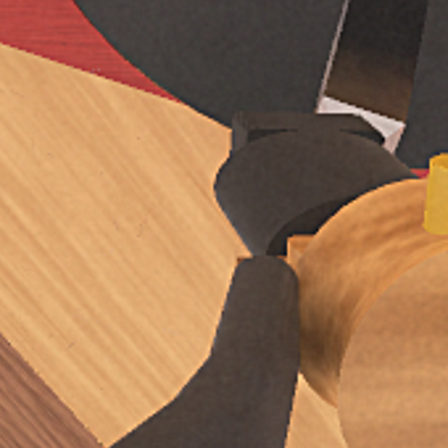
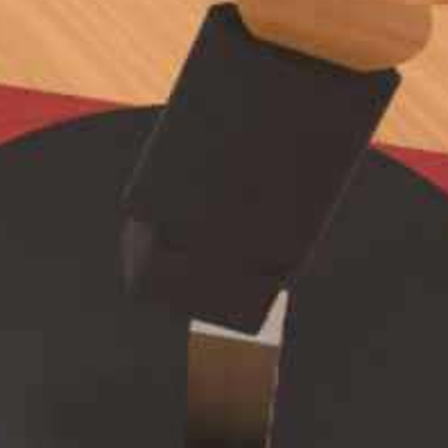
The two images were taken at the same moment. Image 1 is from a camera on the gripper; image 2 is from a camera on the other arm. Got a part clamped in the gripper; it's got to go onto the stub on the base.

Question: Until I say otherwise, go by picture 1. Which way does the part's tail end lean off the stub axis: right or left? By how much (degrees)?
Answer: 19° right
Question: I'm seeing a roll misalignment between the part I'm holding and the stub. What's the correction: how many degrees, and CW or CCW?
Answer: 10° CW
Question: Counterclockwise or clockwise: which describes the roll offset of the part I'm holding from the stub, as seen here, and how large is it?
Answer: Counterclockwise, 10°.
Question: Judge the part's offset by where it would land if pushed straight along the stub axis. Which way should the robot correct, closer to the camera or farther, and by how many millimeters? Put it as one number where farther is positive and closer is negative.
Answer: -2 mm
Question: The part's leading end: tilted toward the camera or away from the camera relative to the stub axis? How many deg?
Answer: 25° away
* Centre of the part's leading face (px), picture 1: (294, 166)
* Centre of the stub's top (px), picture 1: (352, 142)
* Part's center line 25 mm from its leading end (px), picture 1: (347, 226)
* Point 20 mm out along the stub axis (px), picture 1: (331, 236)
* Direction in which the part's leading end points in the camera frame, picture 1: [-0.29, -0.28, 0.91]
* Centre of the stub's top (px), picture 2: (239, 302)
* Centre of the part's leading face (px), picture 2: (188, 287)
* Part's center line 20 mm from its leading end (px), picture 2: (250, 158)
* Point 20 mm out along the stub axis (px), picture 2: (247, 211)
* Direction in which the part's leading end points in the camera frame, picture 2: [-0.36, 0.82, 0.45]
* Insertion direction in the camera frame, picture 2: [0.01, 0.63, 0.78]
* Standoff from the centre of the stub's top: 6 mm
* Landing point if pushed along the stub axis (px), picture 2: (187, 311)
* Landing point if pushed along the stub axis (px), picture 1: (301, 142)
